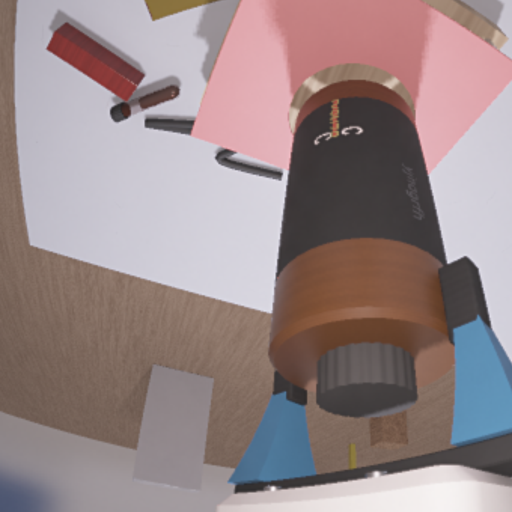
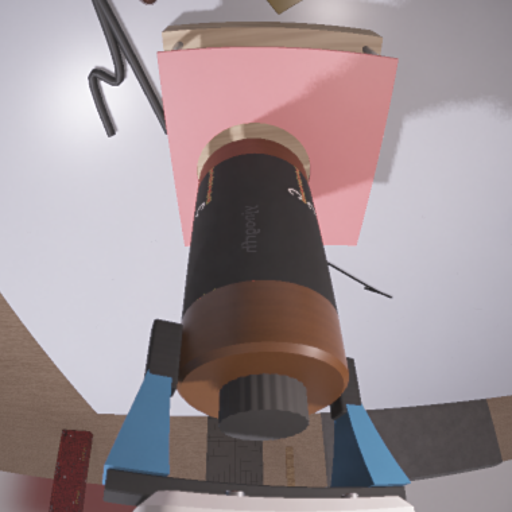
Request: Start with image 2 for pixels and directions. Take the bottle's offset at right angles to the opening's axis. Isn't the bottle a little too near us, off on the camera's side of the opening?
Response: No
